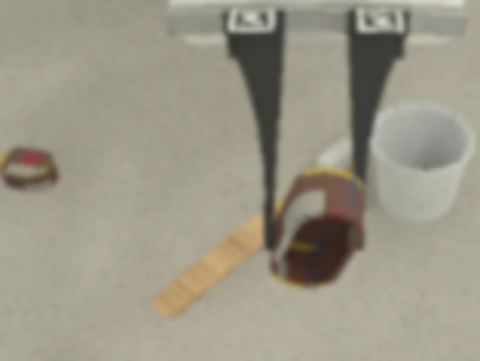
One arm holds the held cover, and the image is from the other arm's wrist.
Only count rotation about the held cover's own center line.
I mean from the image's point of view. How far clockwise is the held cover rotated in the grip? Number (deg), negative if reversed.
+19.0
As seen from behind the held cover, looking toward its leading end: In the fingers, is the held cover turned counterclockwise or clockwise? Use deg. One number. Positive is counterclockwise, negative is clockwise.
+19.0
